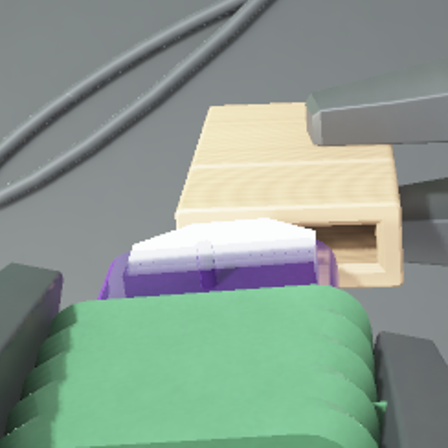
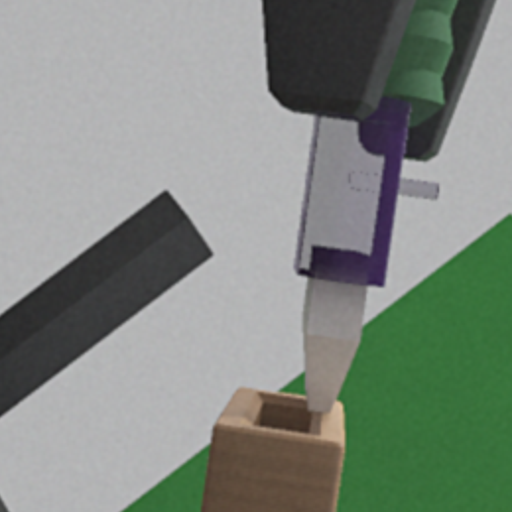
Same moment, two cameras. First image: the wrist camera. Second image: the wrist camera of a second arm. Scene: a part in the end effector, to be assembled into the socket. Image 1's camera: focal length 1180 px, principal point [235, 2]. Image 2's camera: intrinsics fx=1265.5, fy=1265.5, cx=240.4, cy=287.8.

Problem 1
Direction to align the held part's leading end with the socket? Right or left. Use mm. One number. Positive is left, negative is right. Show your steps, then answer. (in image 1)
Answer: Tip at [231, 229], socket at [289, 249]
Gap along the axis ≈ 0.2 mm
Pushed straight in, it lands at [231, 228]
Its miss has a component of 60.5 px left
Scale that way ≈ 7.3 px/mm
Offset = 60.5 / 7.3 = 8.3 mm
So: -8.3
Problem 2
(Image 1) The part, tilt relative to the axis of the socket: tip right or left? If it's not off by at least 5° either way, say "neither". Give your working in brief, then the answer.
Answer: Tip at [231, 229]
30 mm back along its center line: [210, 341]
If it were straight, that would be at [208, 340]
The difference has a component of 2.1 px right
At about 8.89 px/mm, that's 2.1 / 8.89 = 0.2 mm
Its tail end leans asin(0.2 / 30) = 0° that way
So: neither
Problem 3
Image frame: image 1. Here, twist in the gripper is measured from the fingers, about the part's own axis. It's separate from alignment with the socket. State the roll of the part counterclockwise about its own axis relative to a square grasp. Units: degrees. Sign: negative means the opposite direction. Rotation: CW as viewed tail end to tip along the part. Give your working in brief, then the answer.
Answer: Across its tip, its midline runs from [194, 231] to [268, 226]
Square in the fingers, that would run from [194, 222] to [268, 235]
So it's rolled about 16° counterclockwise
So: 16
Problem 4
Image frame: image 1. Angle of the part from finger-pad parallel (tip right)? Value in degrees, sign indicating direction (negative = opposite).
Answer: -1
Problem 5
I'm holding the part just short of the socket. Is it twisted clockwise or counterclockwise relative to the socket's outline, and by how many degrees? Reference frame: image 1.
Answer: Counterclockwise, 3 degrees.
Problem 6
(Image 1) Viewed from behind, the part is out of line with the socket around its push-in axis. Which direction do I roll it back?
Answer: Clockwise
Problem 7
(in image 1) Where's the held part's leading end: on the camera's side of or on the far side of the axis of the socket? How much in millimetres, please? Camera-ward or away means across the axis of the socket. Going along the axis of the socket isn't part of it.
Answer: 1.8 mm to the camera's side
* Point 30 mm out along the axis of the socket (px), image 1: [279, 364]
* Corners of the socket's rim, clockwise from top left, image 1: [200, 232], [376, 227], [378, 266], [204, 270]
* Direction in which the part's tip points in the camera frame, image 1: [0.07, -0.24, 0.97]
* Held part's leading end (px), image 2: [317, 404]
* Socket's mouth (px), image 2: [285, 411]
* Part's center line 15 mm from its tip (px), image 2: [336, 271]
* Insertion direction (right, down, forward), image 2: [-0.14, 0.99, 0.05]
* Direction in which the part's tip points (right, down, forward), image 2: [-0.14, 0.99, 0.05]
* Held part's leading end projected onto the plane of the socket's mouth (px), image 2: [317, 406]
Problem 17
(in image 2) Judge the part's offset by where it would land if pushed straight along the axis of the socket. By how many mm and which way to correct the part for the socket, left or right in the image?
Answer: 3.4 mm left
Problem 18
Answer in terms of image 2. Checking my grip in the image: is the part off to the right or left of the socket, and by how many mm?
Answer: Right, 3.4 mm
